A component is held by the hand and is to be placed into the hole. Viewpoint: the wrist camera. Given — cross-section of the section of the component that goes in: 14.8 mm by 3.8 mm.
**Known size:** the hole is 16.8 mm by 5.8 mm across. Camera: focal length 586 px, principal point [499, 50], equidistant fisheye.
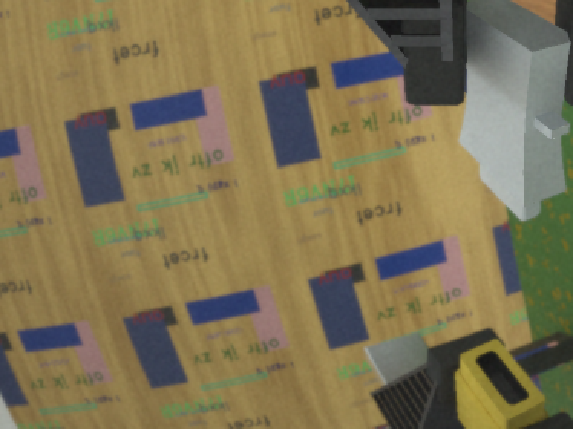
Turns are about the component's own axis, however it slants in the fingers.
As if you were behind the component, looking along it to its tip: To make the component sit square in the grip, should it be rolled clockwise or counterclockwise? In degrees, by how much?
Clockwise, 30.6 degrees
